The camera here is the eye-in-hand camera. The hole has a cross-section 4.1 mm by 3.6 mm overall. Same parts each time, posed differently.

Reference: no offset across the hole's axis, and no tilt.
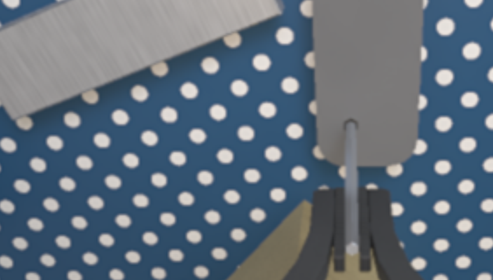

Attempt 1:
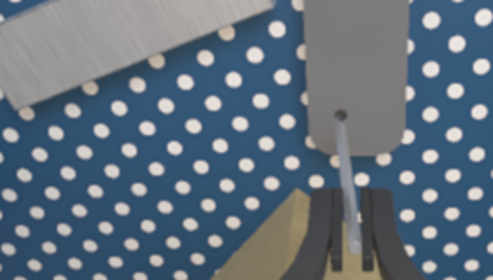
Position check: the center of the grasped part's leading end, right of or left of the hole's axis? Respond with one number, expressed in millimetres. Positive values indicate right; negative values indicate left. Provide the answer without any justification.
-0.2

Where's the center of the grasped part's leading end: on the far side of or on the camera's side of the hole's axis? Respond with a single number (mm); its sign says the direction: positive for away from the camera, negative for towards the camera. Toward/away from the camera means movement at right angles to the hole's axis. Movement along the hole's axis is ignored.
-0.1

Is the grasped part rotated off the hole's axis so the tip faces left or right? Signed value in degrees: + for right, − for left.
-4

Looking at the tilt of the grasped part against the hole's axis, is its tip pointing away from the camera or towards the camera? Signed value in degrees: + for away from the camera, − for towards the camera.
1

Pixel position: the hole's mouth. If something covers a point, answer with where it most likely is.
(340, 116)

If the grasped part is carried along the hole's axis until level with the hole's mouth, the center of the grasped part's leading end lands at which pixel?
(340, 115)

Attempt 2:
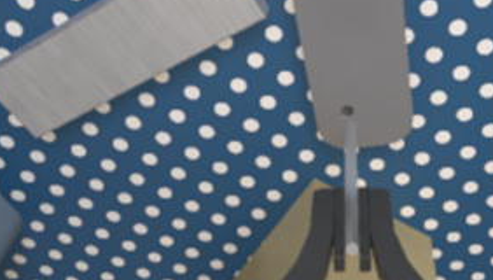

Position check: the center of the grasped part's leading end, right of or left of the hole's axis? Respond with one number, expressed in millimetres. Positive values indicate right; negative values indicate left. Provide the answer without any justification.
1.1

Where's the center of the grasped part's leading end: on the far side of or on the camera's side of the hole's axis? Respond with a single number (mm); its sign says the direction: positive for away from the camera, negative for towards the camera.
-0.7

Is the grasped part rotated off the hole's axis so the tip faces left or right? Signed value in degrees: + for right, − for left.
0

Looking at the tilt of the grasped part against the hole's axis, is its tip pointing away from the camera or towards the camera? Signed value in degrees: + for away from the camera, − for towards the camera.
8

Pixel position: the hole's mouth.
(347, 111)

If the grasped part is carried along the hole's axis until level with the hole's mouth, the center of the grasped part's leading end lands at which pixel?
(350, 110)
